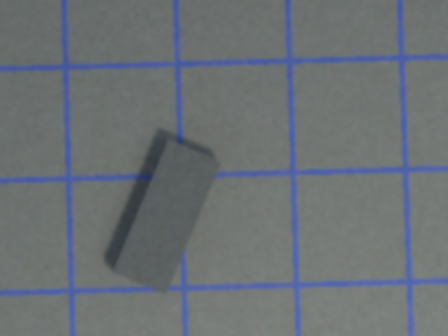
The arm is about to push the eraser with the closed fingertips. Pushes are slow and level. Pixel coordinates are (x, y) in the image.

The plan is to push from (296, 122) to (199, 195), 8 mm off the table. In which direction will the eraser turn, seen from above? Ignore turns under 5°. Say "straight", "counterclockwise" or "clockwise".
counterclockwise
